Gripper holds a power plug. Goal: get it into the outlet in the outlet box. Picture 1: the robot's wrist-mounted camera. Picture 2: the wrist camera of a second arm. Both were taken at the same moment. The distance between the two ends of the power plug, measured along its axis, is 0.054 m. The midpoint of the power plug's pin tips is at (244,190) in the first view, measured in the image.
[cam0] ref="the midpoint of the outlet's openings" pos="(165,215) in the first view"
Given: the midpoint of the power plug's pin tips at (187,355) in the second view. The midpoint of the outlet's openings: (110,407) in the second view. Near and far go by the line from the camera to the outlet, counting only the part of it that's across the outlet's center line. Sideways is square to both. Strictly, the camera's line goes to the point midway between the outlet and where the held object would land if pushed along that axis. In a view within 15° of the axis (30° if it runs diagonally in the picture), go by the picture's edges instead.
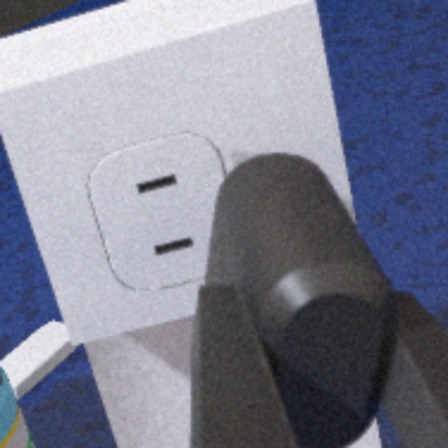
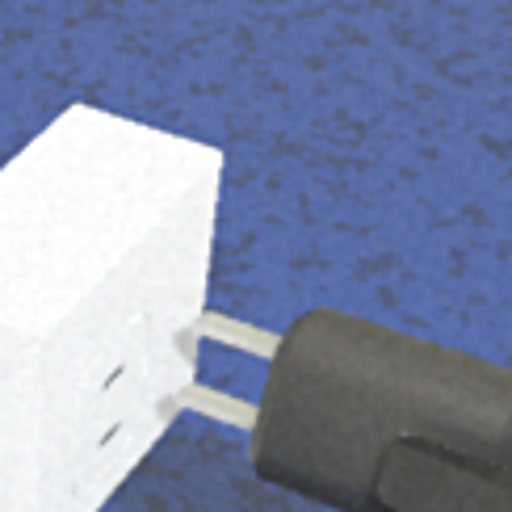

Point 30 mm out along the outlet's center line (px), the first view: (190,306)
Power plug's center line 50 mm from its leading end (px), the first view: (316,357)
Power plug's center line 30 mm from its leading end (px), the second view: (361,419)
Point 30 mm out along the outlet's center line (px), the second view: (281,476)
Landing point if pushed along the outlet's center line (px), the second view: (153,342)
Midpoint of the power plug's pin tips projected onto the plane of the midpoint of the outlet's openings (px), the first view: (238,174)
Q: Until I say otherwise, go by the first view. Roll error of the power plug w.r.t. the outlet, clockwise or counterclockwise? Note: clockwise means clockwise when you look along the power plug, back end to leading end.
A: Clockwise
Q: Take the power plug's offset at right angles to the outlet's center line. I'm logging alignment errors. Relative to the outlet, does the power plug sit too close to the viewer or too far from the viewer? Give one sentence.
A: It sits too close to the viewer.
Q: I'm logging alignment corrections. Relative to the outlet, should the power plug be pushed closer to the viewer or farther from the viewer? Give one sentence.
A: It should be pushed farther from the viewer.
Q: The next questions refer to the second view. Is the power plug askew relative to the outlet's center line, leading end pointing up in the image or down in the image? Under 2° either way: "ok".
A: ok
